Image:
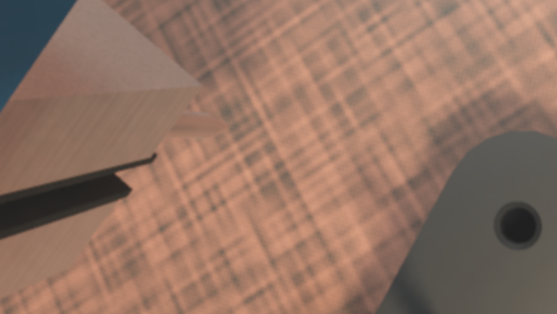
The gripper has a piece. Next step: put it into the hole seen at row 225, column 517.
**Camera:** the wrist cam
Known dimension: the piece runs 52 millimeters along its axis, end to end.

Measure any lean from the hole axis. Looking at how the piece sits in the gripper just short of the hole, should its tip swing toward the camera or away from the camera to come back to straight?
Its tip should swing 3° away from the camera.
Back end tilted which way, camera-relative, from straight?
Away from the camera.
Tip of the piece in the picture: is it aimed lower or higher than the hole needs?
higher
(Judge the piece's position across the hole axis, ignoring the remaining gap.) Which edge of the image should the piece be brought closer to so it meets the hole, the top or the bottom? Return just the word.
bottom
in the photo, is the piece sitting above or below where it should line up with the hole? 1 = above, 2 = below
1
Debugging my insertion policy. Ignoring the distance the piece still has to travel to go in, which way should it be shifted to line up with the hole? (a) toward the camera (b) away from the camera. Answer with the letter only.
a
